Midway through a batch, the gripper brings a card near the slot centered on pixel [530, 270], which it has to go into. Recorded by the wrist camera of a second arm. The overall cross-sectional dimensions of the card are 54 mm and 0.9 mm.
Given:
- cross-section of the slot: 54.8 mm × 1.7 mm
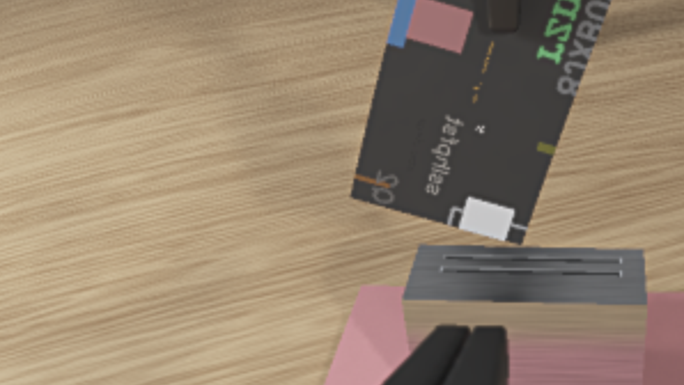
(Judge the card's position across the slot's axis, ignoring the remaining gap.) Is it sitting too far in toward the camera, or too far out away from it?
Too far out away from it

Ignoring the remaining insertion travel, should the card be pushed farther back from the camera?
No.

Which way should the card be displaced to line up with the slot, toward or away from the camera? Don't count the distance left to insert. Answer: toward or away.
toward

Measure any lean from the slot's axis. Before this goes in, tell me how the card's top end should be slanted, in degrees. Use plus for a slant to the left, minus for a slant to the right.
+18°

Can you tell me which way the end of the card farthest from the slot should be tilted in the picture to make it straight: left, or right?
Left

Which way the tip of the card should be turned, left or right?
It should be turned to the right.

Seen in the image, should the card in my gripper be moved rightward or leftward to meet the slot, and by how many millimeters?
Rightward, 27.7 mm

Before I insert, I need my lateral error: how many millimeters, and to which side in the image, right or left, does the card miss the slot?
27.7 mm, left
